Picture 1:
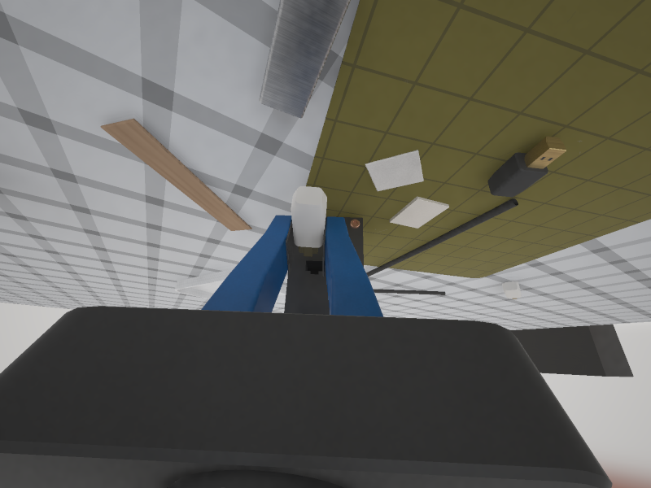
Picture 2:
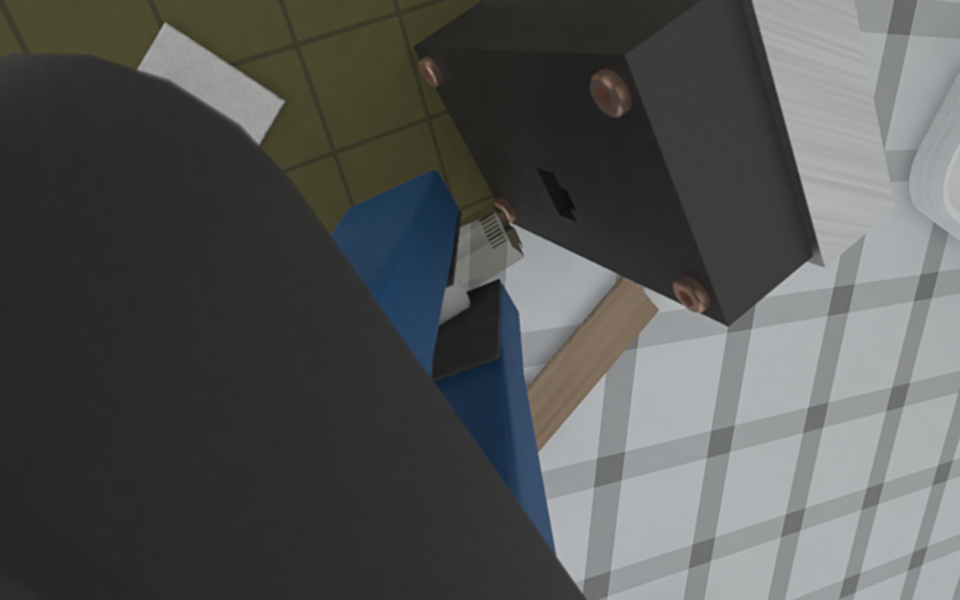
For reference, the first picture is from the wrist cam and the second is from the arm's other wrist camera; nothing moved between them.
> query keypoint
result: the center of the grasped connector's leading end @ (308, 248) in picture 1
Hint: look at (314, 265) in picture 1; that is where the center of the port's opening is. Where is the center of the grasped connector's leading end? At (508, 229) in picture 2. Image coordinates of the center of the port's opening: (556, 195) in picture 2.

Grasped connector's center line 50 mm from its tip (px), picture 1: (309, 199)
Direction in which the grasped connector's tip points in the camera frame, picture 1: [-0.06, 0.47, 0.88]
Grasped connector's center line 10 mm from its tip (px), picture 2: (467, 254)
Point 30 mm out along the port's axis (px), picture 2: (436, 284)
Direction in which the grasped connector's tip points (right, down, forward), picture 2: [0.84, -0.52, 0.15]
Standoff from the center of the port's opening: 0.0099 m
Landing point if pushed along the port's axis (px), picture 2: (544, 202)
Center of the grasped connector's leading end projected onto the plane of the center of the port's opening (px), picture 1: (309, 254)

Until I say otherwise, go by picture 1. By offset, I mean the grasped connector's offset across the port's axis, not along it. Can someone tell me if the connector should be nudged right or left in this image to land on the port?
It should be nudged right.

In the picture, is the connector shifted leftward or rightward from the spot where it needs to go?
It's shifted leftward.

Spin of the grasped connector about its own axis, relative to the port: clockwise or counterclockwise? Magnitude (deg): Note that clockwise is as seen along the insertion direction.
Clockwise, 1°

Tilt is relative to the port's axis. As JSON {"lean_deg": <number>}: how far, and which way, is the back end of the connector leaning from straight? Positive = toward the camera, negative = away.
{"lean_deg": -3}

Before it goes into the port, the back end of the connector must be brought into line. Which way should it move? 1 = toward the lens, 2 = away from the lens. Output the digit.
1

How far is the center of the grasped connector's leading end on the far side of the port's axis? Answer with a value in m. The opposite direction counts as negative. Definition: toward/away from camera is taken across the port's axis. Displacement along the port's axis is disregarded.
0.0083

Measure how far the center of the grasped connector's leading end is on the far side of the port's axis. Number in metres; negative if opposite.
0.0083

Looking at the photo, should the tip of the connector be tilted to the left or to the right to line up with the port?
To the right.
